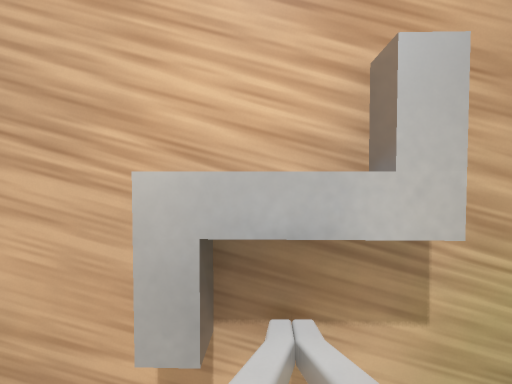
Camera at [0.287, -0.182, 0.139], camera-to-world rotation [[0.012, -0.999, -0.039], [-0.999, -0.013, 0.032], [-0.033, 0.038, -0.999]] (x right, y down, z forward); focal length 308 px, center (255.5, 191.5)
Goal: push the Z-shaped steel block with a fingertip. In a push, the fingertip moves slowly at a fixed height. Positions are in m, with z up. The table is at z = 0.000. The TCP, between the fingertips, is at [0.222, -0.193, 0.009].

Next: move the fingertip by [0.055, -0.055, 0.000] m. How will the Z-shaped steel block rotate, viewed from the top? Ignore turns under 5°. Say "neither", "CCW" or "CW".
CCW

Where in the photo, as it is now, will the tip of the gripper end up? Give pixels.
[426, 206]

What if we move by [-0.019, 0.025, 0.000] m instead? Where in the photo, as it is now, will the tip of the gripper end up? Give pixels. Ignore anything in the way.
[234, 375]

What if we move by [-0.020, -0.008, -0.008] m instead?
[307, 367]
